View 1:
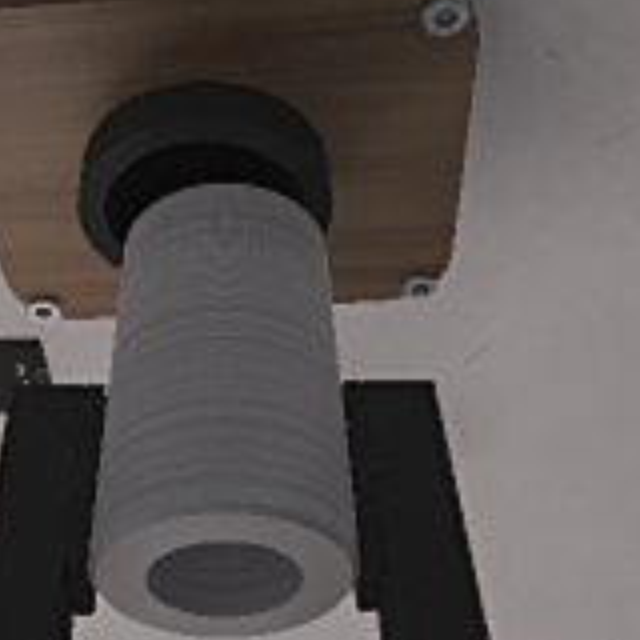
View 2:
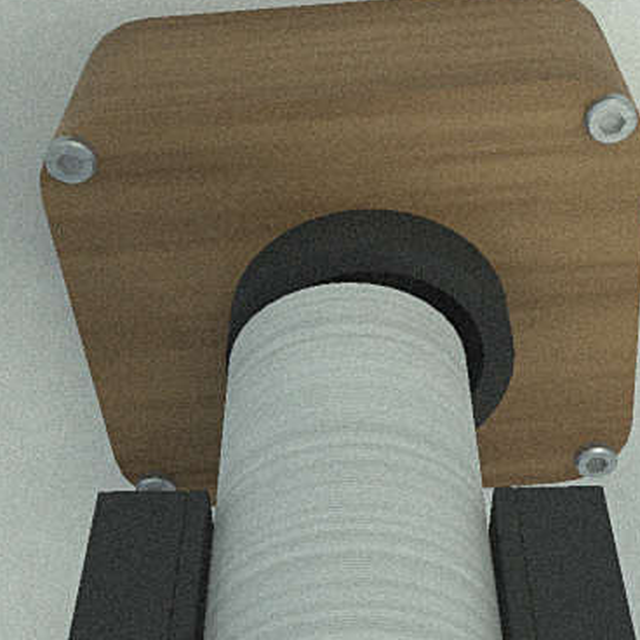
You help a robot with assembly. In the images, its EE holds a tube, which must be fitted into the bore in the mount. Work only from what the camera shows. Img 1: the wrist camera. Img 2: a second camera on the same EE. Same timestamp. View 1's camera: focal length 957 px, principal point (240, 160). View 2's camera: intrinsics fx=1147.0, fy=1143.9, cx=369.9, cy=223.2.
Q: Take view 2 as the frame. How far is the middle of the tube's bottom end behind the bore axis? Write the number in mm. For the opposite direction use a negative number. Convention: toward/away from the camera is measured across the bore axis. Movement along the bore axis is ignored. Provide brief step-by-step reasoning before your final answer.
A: View 2: tip at (347, 371), bore at (370, 363)
View 1: tip at (225, 259), bore at (205, 214)
Let g be the gap along the axis, d the offset away from view 2's camera, and s the offset to the right in view 2
s ≈ -3.0 mm
In view 2 it looks 0.9 mm out along the axis: 0.65 g + 0.76 d + 0.01 s = 0.9
In view 1 it looks 6.7 mm out along the axis: 0.74 g - 0.67 d + 0.02 s = 6.7
Solving: g = 5.8 mm, d = -3.7 mm
Answer: -3.7
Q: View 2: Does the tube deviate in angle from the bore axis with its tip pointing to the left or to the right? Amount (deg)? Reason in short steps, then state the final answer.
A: Tip at (347, 371)
30 mm back along its center line: (351, 571)
If it were straight, that would be at (347, 556)
The difference has a component of 3.4 px to the right
At about 9.33 px/mm, that's 3.4 / 9.33 = 0.4 mm
Its tail end leans asin(0.4 / 30) = 1° that way, so its tip points to the left
Answer: left, 1°
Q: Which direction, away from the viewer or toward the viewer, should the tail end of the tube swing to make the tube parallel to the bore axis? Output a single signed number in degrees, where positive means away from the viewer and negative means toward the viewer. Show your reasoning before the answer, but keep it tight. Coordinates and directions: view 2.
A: If it were straight, the tube would be seen about 41° from end-on
It's seen about 46° from end-on
Its tail end leans 46 - 41 = 5° away from the viewer, so its tip points toward the viewer
Answer: -5
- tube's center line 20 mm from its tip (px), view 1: (225, 366)
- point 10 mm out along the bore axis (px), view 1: (205, 265)
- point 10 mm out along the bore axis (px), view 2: (371, 414)
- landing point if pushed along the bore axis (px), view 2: (347, 342)
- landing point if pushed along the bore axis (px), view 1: (225, 229)
